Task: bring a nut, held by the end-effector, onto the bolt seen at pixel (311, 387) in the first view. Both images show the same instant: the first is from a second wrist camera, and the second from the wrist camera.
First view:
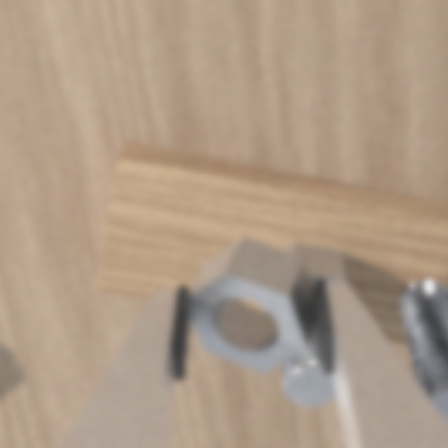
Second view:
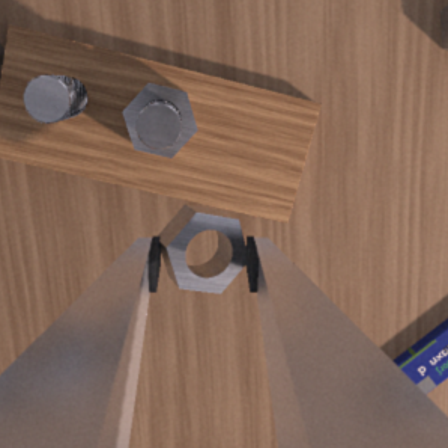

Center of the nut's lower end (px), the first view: (262, 284)
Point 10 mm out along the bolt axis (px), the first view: (313, 430)
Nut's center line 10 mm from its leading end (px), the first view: (244, 324)
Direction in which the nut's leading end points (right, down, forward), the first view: [0.28, -0.47, 0.84]
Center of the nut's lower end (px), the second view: (196, 243)
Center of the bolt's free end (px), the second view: (158, 126)
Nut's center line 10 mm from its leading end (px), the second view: (208, 253)
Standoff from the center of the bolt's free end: 3.0 mm
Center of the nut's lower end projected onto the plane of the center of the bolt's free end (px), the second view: (195, 240)
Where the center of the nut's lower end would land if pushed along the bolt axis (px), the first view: (262, 273)

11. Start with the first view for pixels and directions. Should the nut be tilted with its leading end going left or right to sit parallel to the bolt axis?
Left

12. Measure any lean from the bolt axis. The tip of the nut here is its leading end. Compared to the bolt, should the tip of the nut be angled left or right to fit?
Left.

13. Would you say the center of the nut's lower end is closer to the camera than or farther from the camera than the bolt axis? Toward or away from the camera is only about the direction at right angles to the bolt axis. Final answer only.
Closer

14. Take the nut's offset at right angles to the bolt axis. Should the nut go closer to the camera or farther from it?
Farther

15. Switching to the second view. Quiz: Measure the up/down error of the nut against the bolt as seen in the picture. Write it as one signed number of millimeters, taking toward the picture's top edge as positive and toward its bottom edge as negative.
-29.6 mm

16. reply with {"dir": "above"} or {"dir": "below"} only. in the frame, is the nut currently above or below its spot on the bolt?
{"dir": "below"}
